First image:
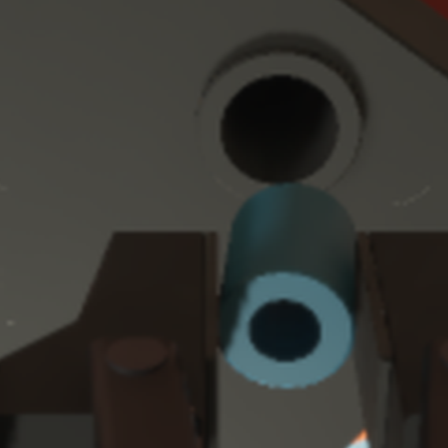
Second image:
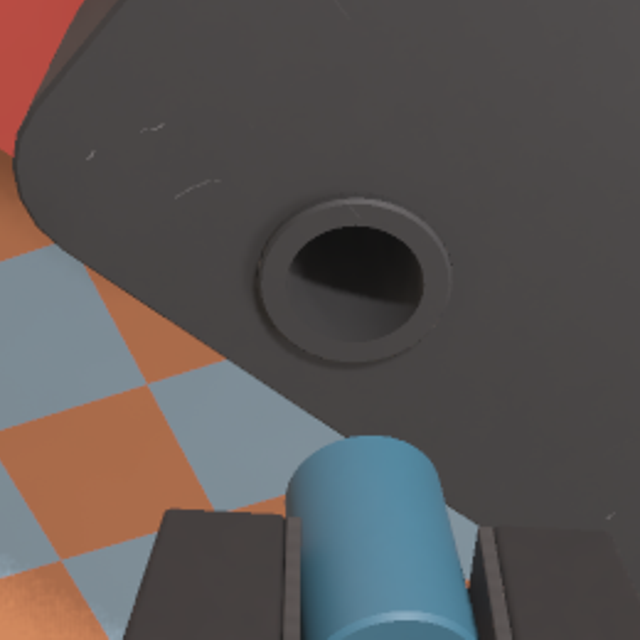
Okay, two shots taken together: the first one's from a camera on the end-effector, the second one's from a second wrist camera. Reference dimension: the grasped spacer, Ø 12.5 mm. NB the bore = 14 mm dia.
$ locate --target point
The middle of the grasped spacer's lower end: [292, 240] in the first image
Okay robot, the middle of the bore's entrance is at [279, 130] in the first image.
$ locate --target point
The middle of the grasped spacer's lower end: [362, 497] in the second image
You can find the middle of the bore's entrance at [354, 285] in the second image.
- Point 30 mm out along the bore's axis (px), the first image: [291, 252]
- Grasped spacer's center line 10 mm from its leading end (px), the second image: [380, 597]
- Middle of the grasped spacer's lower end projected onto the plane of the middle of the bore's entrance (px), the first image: [281, 124]
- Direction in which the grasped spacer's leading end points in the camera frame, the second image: [-0.09, -0.41, 0.91]
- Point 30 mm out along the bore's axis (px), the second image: [366, 501]
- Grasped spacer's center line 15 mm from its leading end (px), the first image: [285, 318]

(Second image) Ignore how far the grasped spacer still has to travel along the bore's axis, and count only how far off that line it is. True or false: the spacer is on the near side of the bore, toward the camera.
False

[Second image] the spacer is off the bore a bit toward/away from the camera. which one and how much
away, 1 mm
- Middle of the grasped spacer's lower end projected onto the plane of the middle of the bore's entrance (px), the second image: [352, 291]
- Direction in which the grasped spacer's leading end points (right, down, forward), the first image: [0.09, -0.51, 0.86]

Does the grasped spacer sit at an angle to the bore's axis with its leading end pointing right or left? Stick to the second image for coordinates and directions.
Left

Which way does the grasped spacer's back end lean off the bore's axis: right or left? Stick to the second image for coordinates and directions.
Right

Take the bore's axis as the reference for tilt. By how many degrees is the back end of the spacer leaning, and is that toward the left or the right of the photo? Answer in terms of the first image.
5°, toward the left.

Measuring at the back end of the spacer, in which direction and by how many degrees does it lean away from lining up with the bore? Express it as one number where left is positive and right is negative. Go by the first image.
+5°
